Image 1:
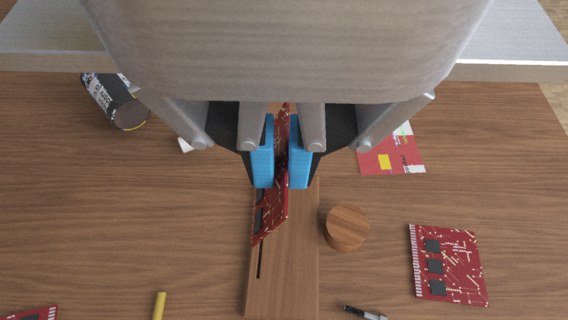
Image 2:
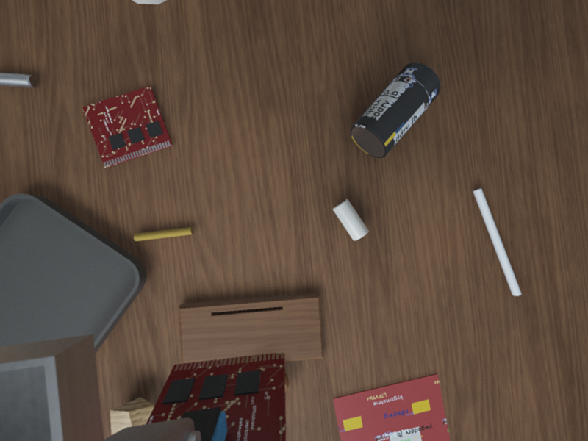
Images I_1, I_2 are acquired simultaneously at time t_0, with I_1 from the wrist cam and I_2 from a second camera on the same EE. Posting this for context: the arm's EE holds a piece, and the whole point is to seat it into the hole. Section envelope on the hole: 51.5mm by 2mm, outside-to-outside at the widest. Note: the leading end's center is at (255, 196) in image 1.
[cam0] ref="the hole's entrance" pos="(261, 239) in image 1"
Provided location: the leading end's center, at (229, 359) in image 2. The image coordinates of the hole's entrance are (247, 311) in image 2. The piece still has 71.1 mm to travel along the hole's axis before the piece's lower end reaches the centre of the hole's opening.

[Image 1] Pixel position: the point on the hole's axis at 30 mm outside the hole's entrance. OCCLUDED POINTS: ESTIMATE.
(259, 224)
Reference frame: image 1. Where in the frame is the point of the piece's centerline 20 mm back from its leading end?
(266, 180)
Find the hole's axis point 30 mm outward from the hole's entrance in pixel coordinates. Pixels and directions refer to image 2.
(241, 326)
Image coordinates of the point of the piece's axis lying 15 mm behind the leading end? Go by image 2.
(223, 387)
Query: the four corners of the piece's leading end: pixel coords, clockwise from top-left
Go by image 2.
(175, 364), (283, 351), (283, 354), (176, 366)
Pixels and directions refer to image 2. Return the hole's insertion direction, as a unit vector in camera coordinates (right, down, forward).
[-0.07, 0.02, 1.00]
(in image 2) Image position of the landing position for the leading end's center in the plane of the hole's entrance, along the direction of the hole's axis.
(247, 311)
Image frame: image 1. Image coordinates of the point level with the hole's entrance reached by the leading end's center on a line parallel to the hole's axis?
(261, 239)
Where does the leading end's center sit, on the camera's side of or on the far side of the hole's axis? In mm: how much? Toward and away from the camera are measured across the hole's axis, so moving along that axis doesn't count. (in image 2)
0.0 mm
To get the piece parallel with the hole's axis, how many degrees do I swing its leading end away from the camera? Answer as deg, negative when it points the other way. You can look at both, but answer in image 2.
18
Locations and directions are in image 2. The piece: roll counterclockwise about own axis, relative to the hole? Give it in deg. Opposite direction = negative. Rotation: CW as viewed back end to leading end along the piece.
3
